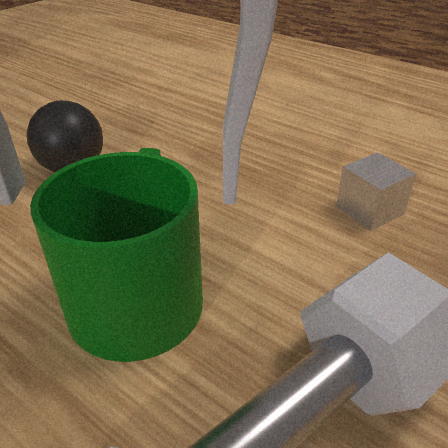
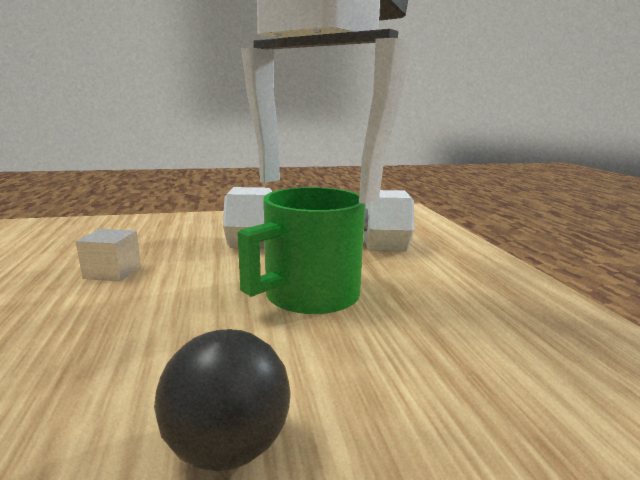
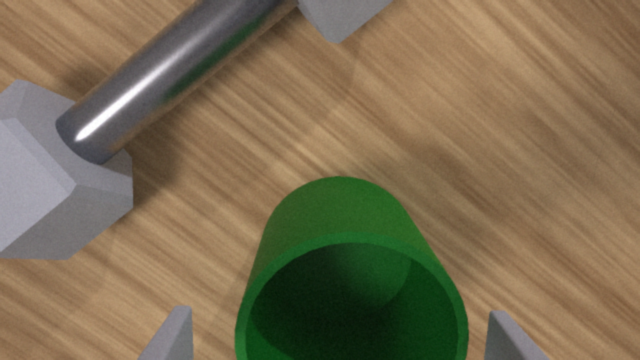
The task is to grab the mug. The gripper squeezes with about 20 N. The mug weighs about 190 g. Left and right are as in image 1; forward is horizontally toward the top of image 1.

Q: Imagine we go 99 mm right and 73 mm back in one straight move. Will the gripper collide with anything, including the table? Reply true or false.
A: false
